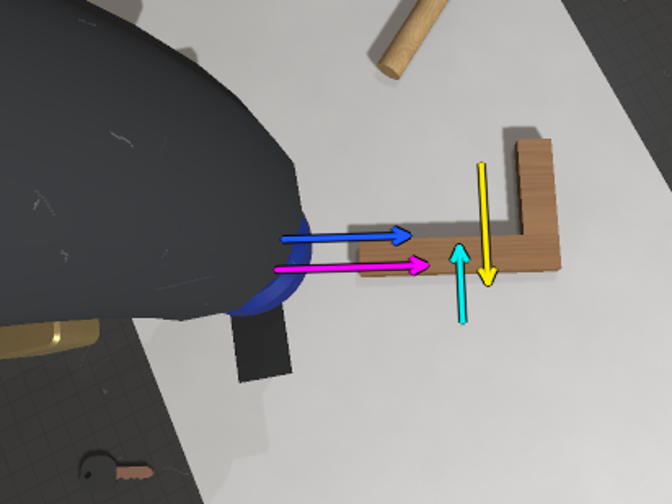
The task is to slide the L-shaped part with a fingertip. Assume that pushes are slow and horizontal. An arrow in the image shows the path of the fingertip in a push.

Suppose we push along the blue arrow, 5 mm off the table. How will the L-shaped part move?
It slides along with almost no turn.

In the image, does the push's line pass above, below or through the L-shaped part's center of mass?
Through it

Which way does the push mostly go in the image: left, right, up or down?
right
